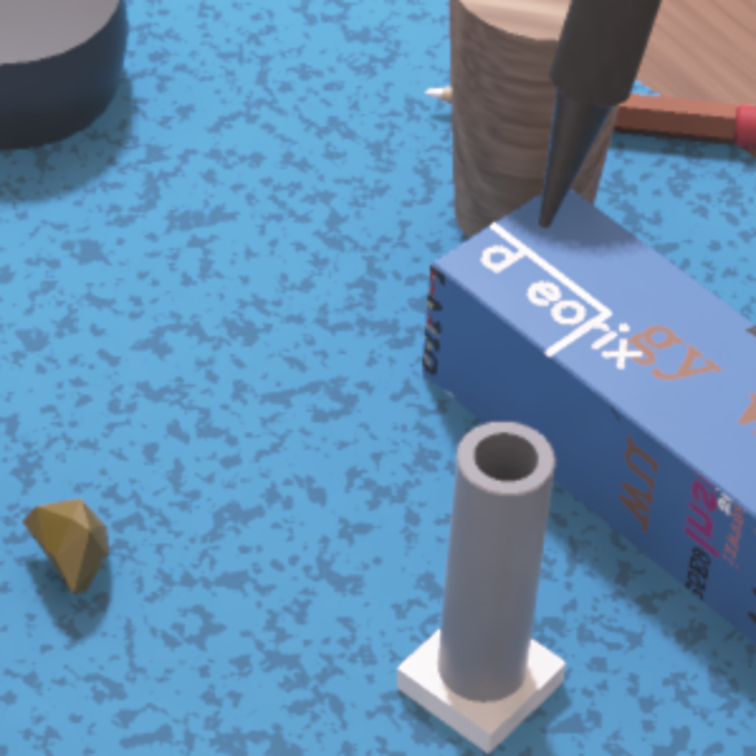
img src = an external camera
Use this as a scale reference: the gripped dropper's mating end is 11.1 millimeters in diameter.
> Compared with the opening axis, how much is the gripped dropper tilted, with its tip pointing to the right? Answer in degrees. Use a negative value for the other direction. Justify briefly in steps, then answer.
Tip at (544, 224)
30 mm back along its center line: (588, 85)
If it were straight, that would be at (558, 103)
The difference has a component of 28.2 px to the right
At about 5.65 px/mm, that's 28.2 / 5.65 = 5.0 mm
Its top leans asin(5.0 / 30) = 10° that way, so its tip points to the left
Answer: -10

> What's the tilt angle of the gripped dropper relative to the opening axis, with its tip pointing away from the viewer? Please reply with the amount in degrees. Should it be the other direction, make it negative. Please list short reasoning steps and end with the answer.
If it were straight, the gripped dropper would be seen about 46° from end-on
It's seen about 61° from end-on
Its top leans 61 - 46 = 15° away from the viewer, so its tip points toward the viewer
Answer: -15
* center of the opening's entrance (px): (506, 457)
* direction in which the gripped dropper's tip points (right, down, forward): [-0.23, 0.83, 0.51]
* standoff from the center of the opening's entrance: 65.9 mm
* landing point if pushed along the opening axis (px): (515, 461)
